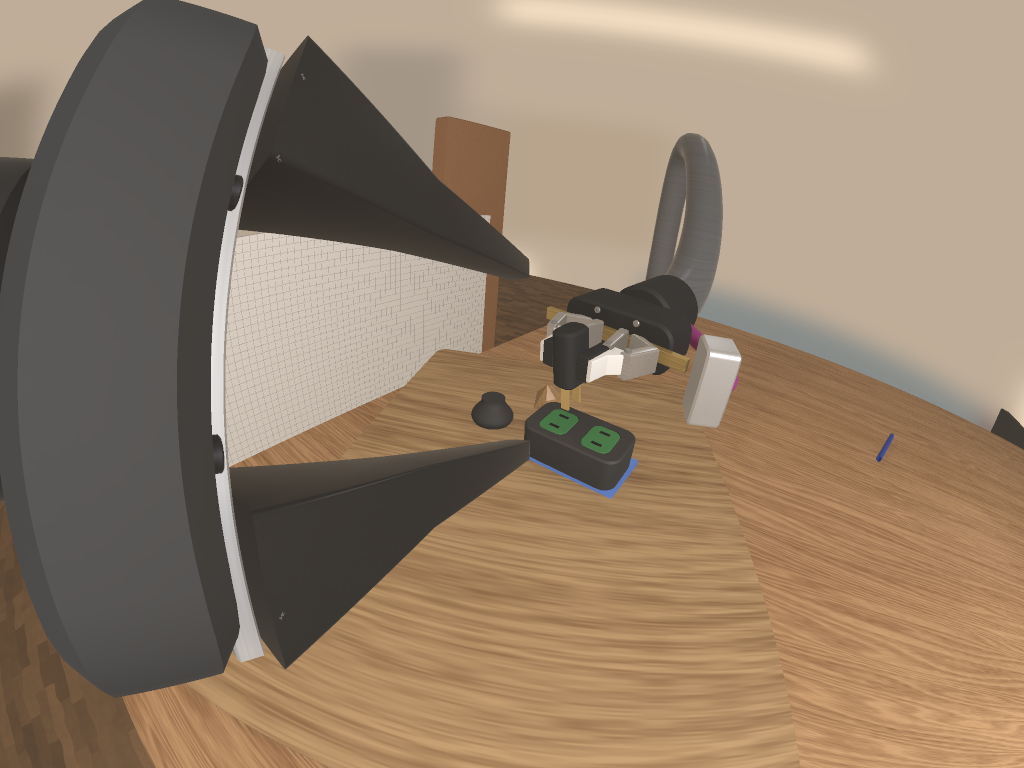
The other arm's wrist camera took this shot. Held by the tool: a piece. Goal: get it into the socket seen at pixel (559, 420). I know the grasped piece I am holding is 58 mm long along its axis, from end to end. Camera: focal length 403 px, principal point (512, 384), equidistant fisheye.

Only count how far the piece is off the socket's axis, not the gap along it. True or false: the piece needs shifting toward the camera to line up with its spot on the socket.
True
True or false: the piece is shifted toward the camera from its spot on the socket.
False
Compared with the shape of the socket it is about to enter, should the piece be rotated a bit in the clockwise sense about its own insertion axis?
No
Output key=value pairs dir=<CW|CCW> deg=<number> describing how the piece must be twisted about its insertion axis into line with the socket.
dir=CCW deg=8
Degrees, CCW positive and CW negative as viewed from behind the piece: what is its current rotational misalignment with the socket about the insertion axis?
-8°
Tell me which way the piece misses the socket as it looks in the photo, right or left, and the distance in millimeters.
Right, 6.7 millimeters
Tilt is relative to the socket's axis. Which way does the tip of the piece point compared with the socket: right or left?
Right
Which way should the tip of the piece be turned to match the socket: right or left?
Left
